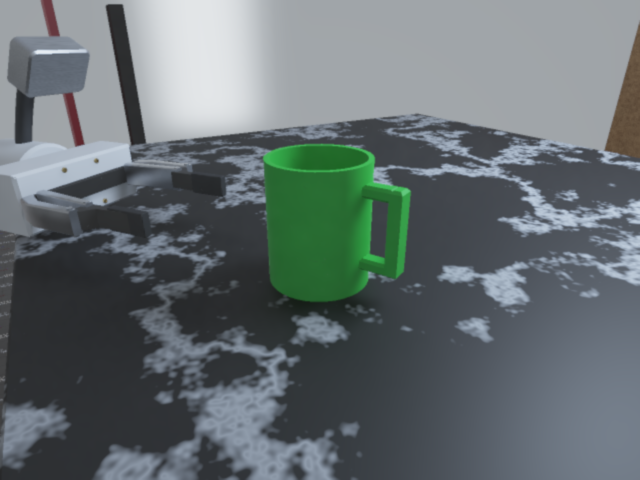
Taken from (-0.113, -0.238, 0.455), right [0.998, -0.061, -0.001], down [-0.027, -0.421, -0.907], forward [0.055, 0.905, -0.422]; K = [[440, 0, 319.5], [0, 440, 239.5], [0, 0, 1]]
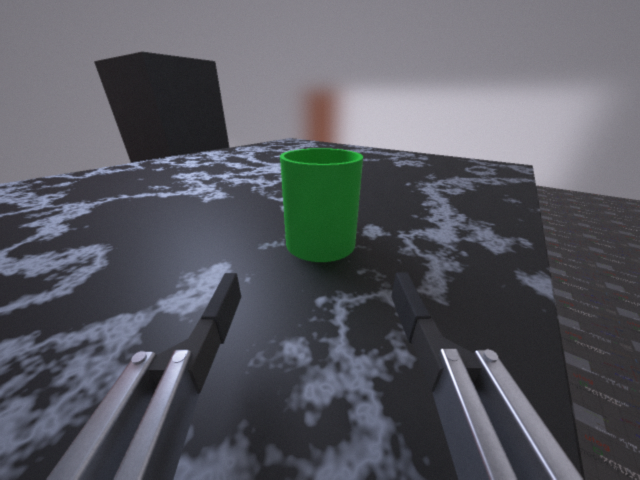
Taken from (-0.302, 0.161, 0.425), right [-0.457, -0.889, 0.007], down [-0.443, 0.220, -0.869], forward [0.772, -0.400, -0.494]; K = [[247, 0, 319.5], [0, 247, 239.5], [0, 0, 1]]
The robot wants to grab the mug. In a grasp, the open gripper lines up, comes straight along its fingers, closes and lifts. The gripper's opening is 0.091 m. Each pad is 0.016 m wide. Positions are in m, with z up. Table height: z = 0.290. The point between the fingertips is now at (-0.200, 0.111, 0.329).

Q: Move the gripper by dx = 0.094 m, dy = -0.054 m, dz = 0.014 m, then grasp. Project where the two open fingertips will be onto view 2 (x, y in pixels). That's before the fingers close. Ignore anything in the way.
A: (275, 199) and (371, 199)

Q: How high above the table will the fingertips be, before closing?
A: 0.053 m

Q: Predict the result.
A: It's held firmly, and lifts cleanly.

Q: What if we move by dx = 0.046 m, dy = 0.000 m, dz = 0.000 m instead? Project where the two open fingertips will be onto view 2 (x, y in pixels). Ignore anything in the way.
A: (226, 248) and (350, 248)

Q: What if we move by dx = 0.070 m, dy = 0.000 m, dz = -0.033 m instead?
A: (228, 267) and (332, 267)
